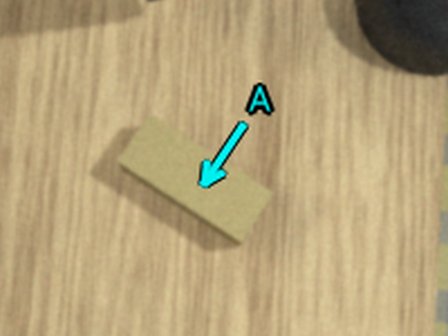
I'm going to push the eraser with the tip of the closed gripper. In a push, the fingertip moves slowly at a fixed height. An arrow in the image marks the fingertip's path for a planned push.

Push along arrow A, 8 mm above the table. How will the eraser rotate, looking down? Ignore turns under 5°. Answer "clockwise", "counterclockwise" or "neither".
clockwise
